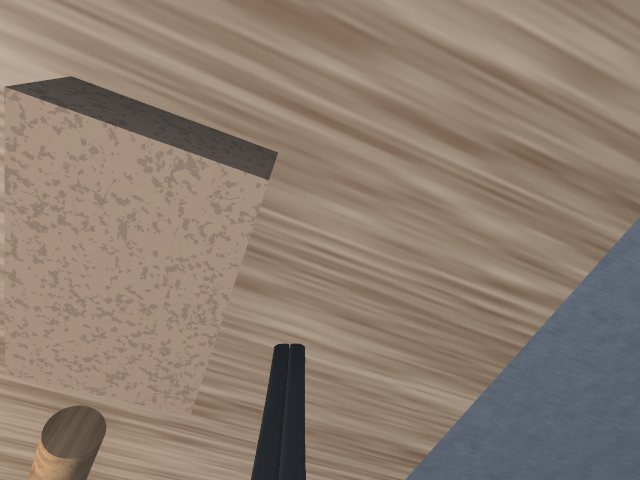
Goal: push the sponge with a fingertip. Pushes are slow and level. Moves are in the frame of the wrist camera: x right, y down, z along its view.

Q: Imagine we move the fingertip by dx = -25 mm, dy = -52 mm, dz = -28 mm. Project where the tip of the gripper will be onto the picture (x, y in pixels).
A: (197, 202)

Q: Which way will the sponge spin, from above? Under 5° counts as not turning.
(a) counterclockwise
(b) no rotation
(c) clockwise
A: a

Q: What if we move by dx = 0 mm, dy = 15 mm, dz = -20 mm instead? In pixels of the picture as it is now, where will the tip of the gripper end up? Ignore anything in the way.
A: (285, 414)

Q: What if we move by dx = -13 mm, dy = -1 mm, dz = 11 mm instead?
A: (261, 338)
